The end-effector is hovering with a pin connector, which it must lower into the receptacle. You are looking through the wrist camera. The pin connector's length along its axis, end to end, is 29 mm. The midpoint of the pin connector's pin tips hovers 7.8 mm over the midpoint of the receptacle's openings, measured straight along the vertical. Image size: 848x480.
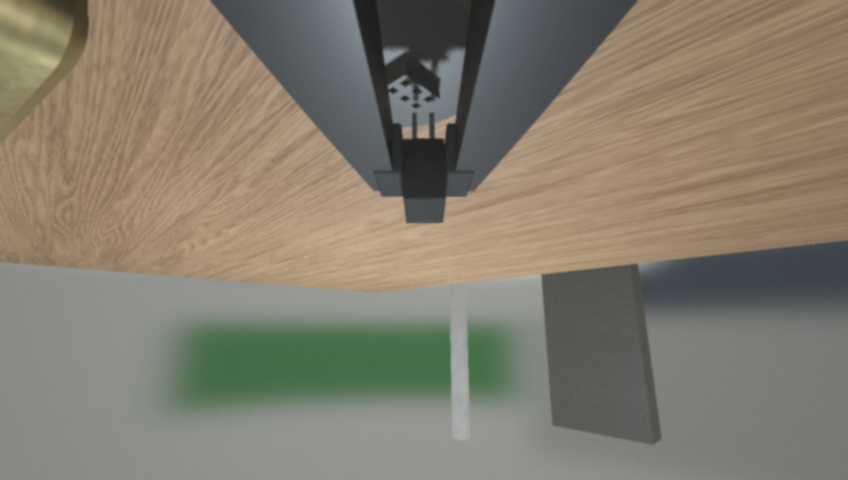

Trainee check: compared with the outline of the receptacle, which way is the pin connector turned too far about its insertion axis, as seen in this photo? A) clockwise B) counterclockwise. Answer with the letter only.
A
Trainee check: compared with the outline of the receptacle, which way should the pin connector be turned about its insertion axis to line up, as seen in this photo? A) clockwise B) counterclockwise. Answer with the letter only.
B
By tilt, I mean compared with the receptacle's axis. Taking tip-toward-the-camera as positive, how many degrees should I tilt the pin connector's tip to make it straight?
8 degrees
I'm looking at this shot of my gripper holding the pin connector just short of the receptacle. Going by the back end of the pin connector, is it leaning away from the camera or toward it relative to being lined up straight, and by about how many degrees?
Toward the camera, 8°
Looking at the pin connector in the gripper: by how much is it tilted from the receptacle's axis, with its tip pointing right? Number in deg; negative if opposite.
-1
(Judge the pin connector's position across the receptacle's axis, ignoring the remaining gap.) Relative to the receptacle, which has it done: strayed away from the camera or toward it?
away
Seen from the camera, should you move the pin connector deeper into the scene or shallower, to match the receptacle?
Shallower
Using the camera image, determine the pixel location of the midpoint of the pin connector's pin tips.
(423, 125)
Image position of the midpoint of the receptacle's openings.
(411, 95)
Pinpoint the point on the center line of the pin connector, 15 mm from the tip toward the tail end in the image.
(423, 167)
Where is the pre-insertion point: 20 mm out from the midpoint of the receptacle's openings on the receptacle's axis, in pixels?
(410, 156)
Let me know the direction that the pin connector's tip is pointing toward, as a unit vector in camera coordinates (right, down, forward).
[-0.02, -0.93, 0.37]
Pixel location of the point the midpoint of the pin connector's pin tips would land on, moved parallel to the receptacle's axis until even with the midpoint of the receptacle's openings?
(423, 103)
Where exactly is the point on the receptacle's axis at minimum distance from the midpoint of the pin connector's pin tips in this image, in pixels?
(410, 118)
